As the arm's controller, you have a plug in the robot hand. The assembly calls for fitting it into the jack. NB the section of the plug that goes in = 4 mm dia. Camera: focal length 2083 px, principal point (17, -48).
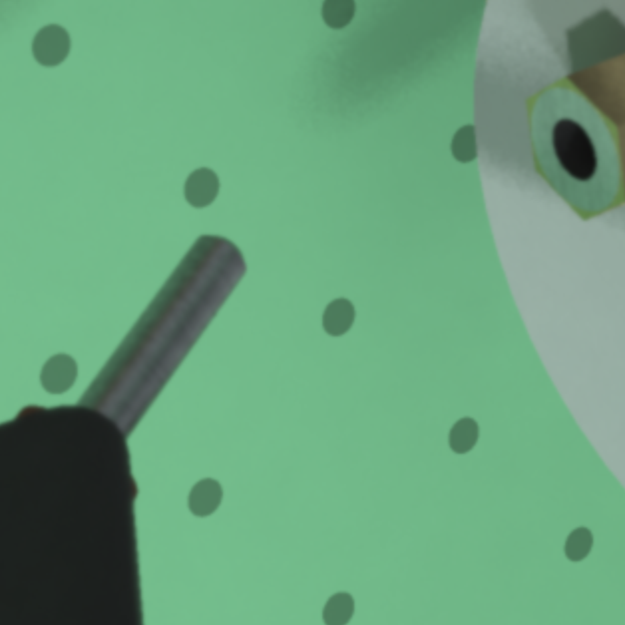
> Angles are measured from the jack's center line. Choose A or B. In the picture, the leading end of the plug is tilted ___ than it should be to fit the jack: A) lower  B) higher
B
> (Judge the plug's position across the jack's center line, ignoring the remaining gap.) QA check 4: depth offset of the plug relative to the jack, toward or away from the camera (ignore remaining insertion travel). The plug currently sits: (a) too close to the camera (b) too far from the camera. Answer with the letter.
b
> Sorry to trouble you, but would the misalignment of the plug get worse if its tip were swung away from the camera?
Yes
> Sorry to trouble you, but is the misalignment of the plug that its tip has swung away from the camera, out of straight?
Yes
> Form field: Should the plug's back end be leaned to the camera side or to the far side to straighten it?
The back end should be leaned 6° to the far side.
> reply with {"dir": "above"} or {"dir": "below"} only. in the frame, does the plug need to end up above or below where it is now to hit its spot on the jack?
{"dir": "below"}
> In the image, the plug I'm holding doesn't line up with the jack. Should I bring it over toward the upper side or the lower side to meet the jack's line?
lower
